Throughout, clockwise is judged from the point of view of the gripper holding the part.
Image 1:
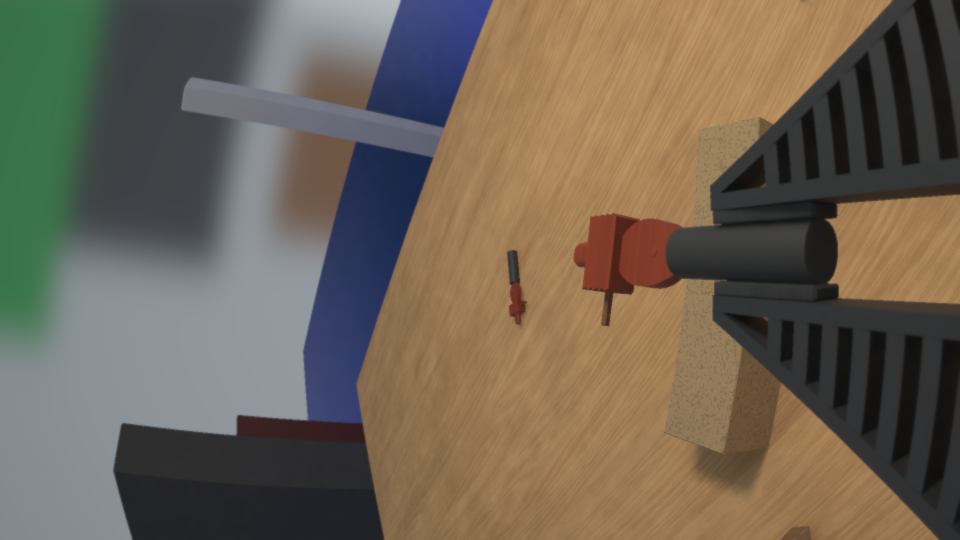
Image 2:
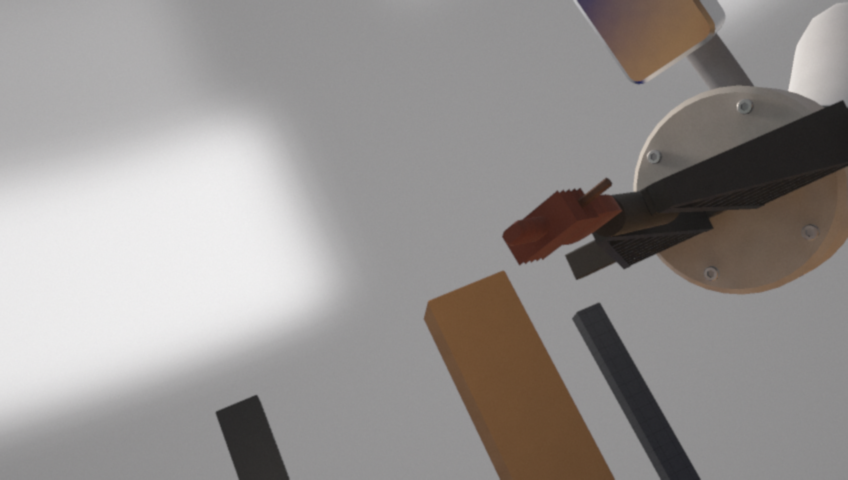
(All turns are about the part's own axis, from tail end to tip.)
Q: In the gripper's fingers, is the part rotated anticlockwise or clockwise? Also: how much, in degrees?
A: 9 deg clockwise
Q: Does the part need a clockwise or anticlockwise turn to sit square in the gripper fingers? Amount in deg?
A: 9 deg anticlockwise
